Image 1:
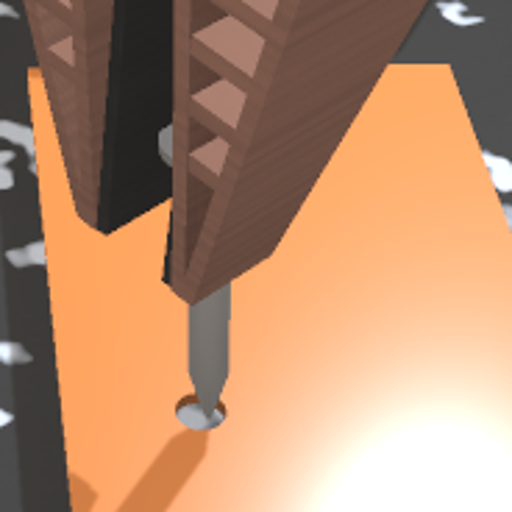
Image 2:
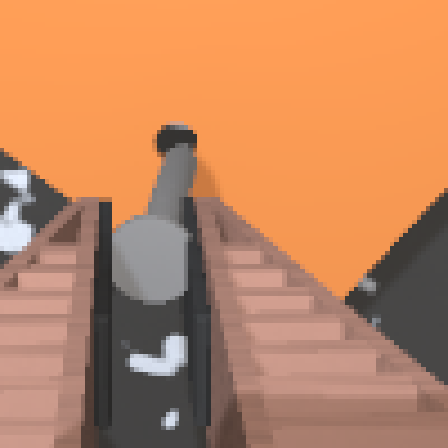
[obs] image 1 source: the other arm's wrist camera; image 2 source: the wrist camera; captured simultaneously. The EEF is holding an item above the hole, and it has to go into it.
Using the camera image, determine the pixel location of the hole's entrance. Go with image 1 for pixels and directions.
[200, 411]

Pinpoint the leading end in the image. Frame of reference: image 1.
[208, 417]

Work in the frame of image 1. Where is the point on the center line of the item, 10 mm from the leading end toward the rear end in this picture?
[208, 347]

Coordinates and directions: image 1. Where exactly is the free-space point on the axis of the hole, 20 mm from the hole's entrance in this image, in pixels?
[215, 273]

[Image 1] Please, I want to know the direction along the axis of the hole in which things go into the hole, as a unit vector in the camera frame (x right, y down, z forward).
[-0.07, 0.61, 0.79]

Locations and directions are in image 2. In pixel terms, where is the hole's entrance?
[175, 143]

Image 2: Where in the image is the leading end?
[185, 144]

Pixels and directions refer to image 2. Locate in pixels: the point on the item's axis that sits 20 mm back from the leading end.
[168, 203]

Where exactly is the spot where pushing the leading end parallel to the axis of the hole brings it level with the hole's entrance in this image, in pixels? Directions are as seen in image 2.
[185, 144]

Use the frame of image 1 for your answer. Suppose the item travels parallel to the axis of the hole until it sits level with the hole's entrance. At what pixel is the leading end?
[208, 418]

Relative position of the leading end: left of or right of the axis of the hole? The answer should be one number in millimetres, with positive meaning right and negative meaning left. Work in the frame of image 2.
+1.3

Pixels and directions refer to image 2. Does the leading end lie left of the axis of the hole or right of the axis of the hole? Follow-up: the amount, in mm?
1.3 mm right

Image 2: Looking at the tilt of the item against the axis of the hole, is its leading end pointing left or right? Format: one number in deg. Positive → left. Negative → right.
-6

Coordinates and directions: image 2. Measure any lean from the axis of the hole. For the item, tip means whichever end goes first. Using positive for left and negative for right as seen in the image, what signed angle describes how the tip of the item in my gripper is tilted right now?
-6°

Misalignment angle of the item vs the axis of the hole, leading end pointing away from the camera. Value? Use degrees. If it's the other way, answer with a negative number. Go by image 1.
-4
